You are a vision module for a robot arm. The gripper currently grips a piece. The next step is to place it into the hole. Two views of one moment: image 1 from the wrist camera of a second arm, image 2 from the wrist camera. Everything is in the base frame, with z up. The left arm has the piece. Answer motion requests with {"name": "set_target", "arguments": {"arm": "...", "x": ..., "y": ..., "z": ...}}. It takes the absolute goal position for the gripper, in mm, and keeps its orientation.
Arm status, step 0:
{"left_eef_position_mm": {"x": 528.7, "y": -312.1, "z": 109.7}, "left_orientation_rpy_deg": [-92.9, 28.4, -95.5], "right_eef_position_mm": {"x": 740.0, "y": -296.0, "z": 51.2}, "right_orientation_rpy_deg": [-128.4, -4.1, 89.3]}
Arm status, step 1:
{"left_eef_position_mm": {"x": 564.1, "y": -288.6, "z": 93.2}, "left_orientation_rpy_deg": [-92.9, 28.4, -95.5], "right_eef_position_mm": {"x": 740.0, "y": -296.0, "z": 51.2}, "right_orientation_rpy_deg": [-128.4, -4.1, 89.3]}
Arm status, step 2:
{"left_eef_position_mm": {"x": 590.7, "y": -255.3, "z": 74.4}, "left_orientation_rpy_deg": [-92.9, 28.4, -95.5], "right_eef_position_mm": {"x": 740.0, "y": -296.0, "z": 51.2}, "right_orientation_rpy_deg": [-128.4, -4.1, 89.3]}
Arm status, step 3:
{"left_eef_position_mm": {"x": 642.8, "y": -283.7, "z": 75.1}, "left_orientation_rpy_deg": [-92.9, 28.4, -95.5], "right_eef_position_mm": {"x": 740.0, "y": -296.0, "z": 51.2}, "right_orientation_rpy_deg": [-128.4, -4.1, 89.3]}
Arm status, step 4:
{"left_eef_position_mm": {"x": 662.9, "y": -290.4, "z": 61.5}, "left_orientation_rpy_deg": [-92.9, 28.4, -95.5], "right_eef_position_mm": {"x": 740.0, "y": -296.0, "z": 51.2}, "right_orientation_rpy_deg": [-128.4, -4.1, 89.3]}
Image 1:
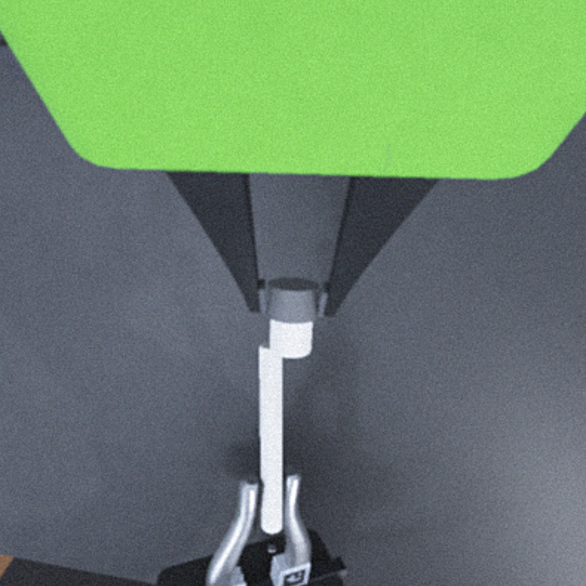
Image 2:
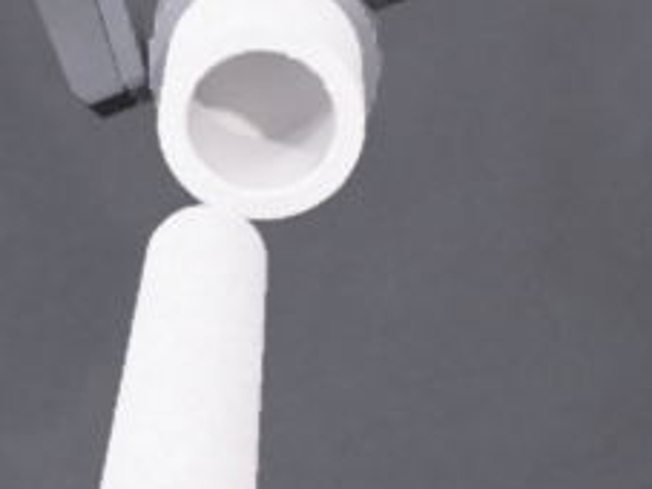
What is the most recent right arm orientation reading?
[-128.4, -4.1, 89.3]
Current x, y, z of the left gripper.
{"x": 662.9, "y": -290.4, "z": 61.5}
